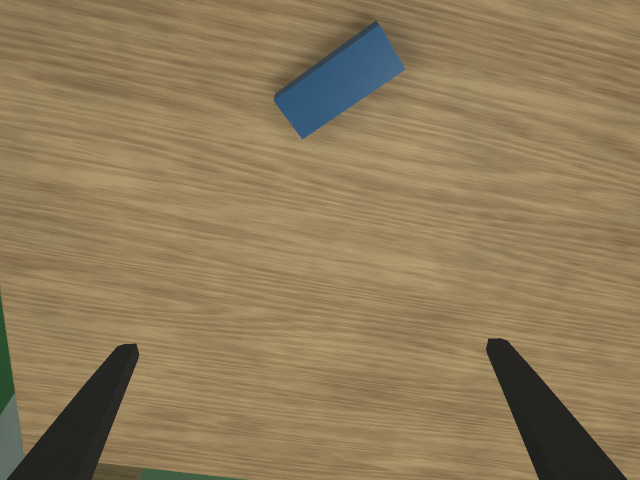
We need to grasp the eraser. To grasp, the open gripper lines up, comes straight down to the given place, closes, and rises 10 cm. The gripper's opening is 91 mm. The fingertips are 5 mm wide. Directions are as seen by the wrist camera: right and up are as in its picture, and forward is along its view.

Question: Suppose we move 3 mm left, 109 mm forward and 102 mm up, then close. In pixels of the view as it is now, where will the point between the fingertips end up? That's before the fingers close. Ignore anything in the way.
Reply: (310, 87)

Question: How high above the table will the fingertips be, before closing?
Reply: 6 mm

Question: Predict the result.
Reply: It's held firmly, and lifts cleanly.
